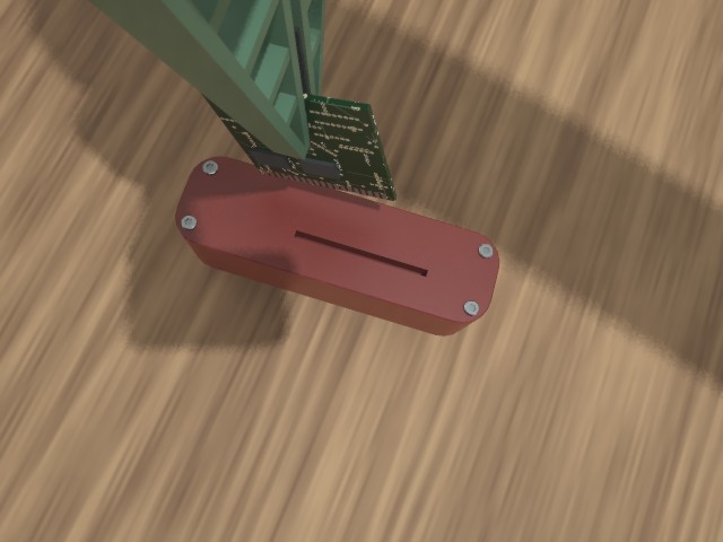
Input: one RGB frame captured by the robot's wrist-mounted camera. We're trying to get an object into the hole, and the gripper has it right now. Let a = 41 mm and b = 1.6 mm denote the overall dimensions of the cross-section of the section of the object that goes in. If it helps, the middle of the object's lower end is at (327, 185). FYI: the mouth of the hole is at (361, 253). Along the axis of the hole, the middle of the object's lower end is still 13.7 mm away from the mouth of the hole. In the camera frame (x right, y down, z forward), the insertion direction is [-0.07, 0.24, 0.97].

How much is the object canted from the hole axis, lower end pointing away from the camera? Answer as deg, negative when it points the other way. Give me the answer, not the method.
-1
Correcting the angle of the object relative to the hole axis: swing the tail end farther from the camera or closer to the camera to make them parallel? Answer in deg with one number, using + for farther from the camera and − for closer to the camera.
-1
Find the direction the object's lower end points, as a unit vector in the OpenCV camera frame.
[0.17, 0.29, 0.94]
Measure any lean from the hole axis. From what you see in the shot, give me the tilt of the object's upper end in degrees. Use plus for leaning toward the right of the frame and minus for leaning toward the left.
-14°
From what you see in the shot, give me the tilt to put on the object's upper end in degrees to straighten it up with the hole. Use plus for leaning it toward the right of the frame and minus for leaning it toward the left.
14°
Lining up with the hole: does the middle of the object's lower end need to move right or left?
right
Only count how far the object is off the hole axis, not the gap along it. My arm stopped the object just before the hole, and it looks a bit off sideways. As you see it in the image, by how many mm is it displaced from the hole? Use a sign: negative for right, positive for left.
+12 mm
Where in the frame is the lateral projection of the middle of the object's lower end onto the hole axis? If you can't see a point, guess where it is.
(364, 240)
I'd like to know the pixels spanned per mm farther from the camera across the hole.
3.2
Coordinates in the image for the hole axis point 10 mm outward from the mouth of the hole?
(363, 244)
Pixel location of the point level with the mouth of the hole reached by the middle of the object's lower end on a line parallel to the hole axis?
(326, 201)
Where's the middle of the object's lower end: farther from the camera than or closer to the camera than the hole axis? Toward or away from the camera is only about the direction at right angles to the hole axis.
farther
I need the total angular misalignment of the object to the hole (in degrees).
14
